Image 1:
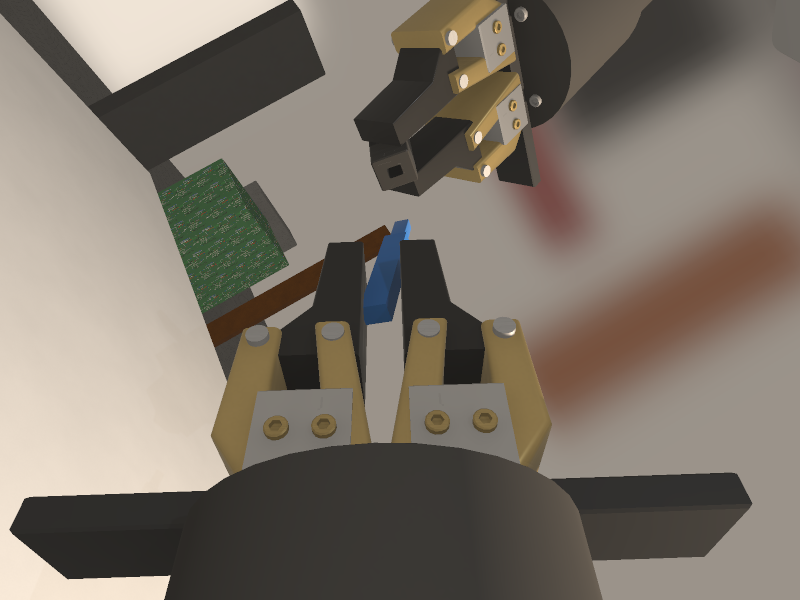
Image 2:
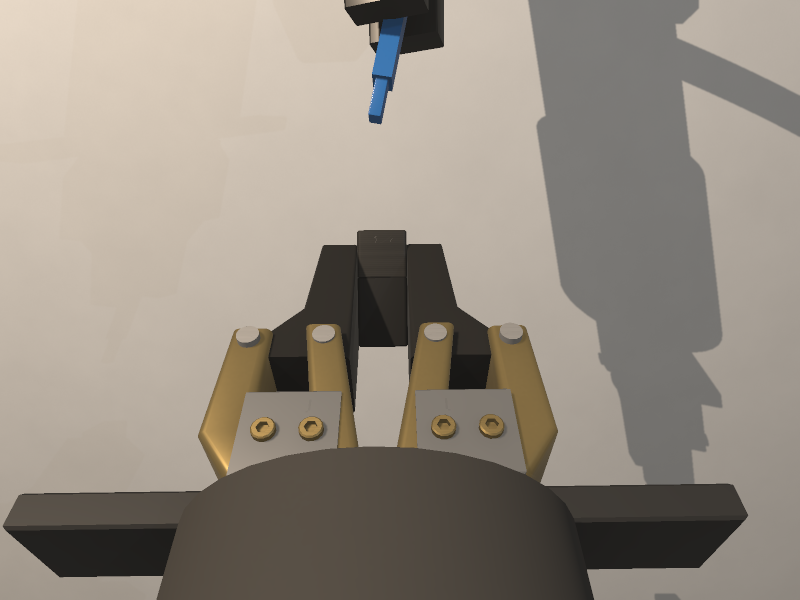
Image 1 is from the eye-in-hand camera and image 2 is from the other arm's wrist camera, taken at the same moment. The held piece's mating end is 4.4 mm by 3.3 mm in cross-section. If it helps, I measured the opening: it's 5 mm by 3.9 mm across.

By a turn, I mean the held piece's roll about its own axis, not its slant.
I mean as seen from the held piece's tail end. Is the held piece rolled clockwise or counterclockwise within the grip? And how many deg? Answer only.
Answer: Counterclockwise, 15°
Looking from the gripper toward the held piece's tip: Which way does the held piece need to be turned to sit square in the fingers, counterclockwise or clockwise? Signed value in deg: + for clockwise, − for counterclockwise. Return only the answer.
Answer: 15
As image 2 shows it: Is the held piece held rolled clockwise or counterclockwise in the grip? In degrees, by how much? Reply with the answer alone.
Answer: Clockwise, 15°
